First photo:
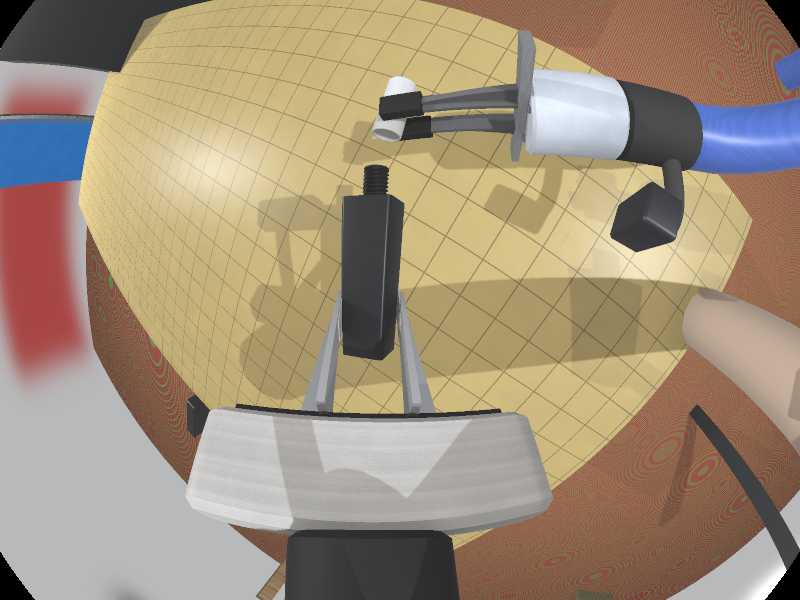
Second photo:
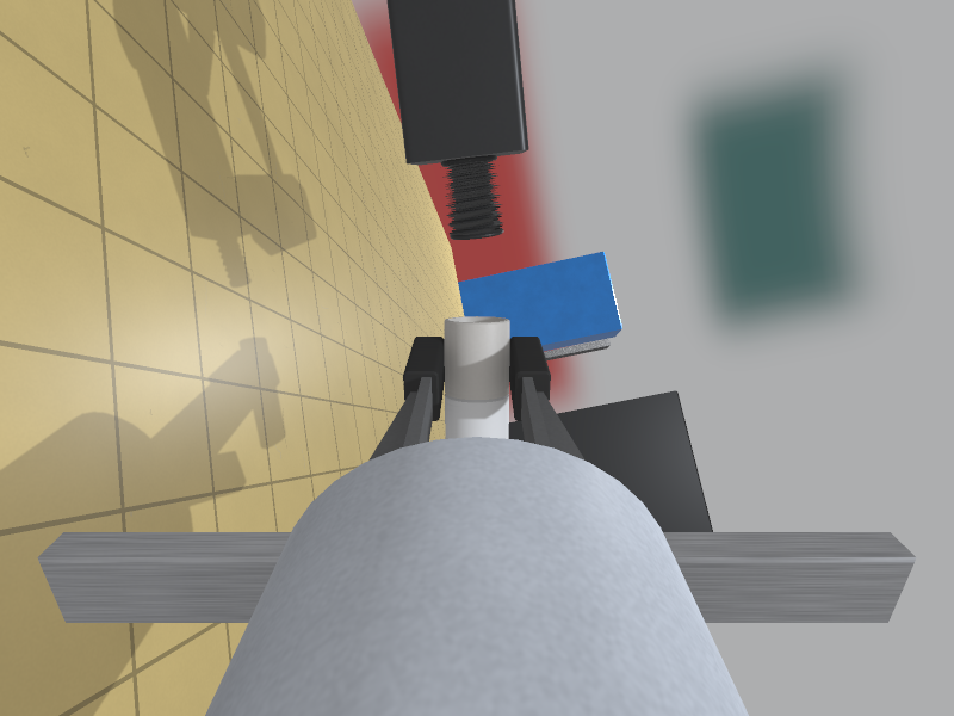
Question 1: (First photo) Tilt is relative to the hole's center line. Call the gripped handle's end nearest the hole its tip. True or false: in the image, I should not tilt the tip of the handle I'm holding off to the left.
True
